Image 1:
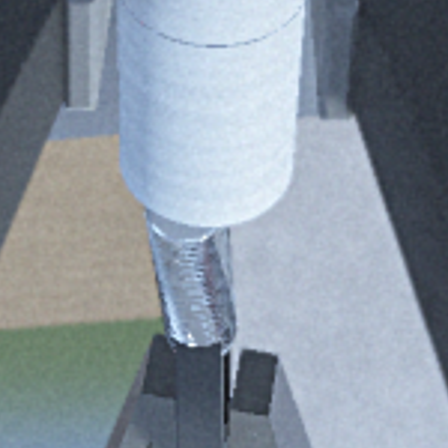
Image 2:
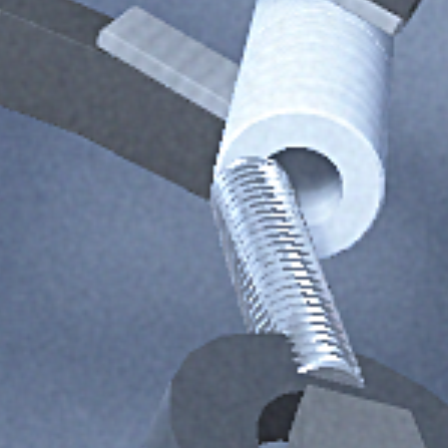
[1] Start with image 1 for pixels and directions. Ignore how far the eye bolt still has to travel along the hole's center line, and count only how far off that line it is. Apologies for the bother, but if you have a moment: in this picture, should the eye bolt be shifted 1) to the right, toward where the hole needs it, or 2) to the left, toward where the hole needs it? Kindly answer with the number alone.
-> 1
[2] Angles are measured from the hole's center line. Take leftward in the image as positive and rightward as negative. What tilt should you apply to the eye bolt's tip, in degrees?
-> -4°
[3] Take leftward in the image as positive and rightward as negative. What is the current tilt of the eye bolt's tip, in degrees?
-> 4°
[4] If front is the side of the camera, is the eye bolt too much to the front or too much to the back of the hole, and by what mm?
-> Too much to the front, 4 mm.
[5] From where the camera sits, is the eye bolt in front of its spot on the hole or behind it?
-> in front
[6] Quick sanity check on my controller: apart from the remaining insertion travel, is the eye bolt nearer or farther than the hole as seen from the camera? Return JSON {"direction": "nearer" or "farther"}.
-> {"direction": "nearer"}
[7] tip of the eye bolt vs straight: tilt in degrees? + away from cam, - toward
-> -16°
